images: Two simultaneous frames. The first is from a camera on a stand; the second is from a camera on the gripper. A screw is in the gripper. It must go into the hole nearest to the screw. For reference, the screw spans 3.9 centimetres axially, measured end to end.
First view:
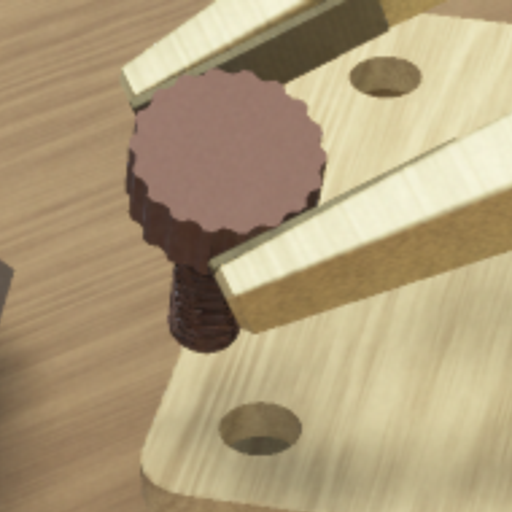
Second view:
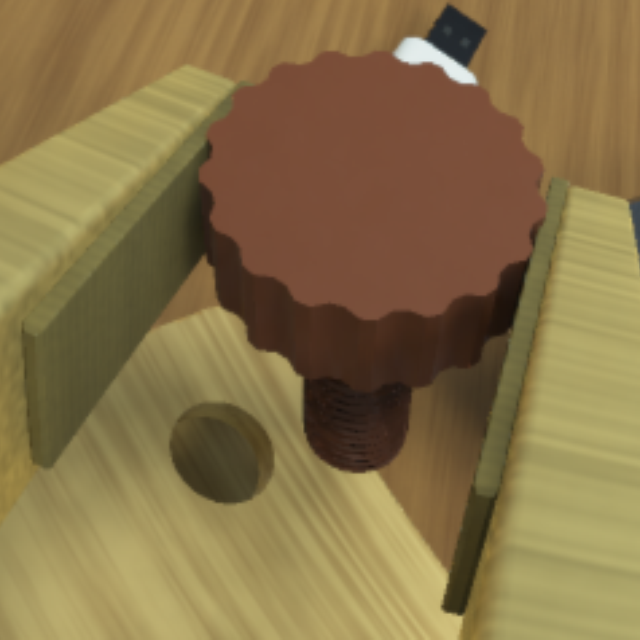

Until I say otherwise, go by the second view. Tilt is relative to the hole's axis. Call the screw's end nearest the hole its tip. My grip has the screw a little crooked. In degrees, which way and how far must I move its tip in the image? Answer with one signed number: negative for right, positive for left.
20°

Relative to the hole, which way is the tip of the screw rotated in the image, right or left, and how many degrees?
Right, 20 degrees

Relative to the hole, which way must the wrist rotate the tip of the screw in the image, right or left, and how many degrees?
Left, 20 degrees

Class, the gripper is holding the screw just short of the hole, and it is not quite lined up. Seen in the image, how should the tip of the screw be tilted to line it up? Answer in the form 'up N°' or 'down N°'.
up 5°

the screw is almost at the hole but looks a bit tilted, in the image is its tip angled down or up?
its tip is angled down.

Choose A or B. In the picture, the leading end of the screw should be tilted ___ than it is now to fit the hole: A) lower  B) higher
B

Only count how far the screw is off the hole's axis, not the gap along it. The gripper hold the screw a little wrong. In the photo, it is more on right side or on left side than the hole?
Right side

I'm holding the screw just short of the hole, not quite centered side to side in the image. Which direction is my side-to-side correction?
Leftward.

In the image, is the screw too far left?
No
